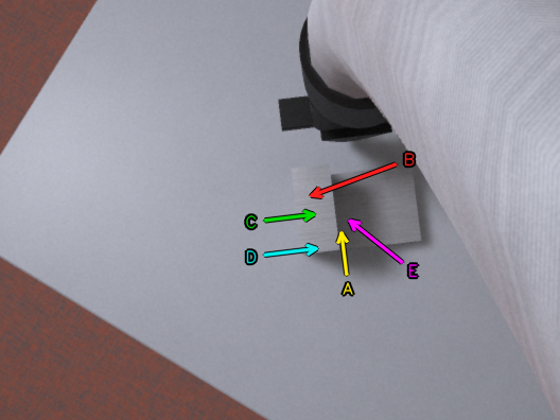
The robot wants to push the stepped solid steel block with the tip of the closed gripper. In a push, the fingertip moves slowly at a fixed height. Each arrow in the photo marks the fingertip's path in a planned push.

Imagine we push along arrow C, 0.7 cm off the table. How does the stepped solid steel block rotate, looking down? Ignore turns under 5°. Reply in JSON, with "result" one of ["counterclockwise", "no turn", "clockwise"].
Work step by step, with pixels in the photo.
The push goes from (265, 220) to (313, 214).
In the photo, it goes mostly right.
The center of mass is at (337, 211).
The push's line passes through the center of mass.
Pushing right, through the center of mass, slides it with almost no turn.
Answer: {"result": "no turn"}
